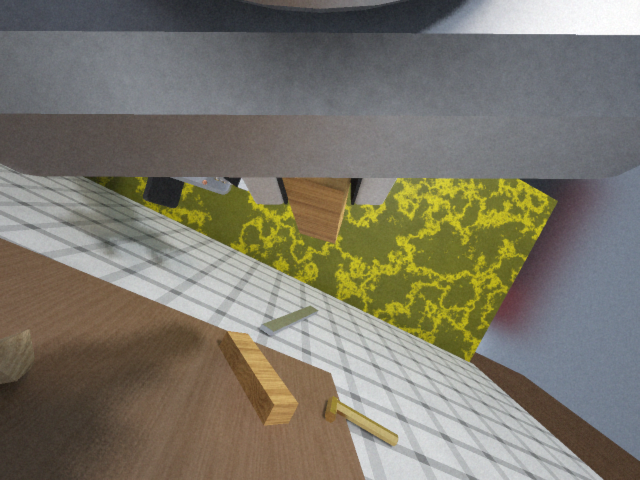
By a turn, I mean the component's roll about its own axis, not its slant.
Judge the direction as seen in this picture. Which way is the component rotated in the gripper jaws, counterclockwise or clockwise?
Clockwise
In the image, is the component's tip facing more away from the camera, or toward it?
Away
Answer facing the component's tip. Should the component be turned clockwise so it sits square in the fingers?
Yes
